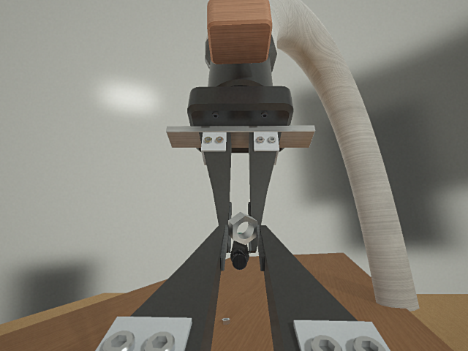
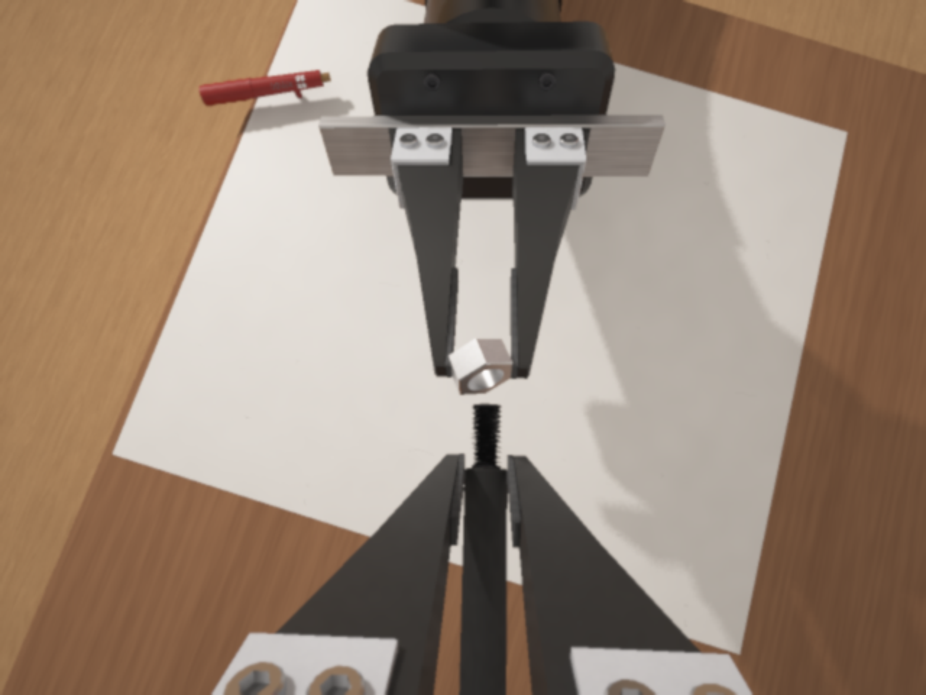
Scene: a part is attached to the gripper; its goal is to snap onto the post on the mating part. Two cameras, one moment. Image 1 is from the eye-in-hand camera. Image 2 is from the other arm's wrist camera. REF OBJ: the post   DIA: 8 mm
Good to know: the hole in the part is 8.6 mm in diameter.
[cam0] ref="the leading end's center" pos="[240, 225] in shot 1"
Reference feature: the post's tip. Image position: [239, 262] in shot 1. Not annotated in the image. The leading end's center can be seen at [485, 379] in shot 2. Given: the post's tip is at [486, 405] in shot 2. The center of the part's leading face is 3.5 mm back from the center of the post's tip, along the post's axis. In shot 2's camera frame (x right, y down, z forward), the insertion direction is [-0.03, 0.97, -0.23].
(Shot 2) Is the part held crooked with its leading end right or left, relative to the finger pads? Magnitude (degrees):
Right, 22°
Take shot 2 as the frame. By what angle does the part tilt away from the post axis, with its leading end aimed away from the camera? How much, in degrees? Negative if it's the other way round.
-18
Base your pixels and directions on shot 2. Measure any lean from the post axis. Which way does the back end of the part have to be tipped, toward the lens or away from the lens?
Toward the lens
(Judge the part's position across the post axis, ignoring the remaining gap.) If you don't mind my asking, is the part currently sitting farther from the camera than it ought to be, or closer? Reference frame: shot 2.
closer
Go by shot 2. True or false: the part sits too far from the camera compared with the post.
False
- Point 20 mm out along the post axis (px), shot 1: [239, 271]
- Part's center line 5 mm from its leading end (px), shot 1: [244, 229]
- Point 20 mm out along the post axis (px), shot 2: [488, 331]
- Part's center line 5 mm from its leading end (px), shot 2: [478, 361]
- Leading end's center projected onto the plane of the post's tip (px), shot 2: [485, 395]
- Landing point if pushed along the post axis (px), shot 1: [240, 225]
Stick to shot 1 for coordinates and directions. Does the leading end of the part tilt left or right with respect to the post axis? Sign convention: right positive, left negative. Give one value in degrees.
-21
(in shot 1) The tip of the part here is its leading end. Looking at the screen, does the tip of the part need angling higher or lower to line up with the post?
Lower
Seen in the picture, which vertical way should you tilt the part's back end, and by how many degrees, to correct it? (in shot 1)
Up, 16°
